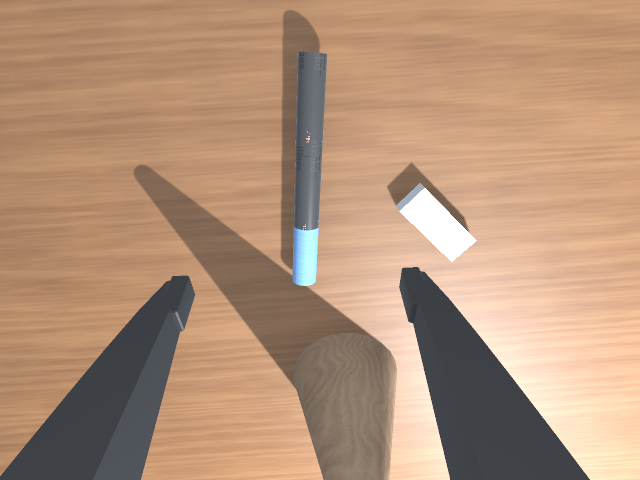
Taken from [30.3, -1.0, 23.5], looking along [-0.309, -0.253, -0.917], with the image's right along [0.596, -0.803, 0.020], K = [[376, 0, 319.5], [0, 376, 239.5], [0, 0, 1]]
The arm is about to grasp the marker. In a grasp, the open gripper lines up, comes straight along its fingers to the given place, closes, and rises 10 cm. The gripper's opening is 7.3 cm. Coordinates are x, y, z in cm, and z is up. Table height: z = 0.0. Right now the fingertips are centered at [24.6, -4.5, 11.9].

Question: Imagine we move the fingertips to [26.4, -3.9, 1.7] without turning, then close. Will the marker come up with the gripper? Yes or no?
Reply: No

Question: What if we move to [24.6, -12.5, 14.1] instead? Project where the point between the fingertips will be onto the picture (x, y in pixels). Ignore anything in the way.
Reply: [480, 429]

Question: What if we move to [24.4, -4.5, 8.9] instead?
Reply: [296, 248]
